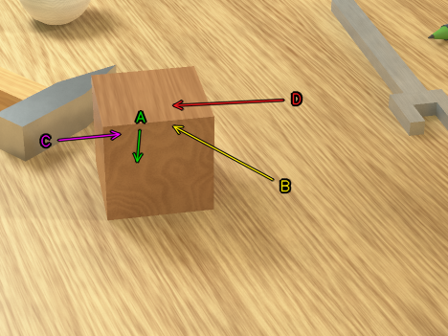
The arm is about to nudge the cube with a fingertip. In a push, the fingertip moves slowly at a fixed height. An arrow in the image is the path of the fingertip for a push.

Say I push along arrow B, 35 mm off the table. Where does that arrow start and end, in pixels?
From [272, 179] to [174, 126]

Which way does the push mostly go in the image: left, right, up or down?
left

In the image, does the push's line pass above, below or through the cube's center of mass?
Above it

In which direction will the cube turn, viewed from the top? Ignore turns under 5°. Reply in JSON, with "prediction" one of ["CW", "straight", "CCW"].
{"prediction": "CCW"}
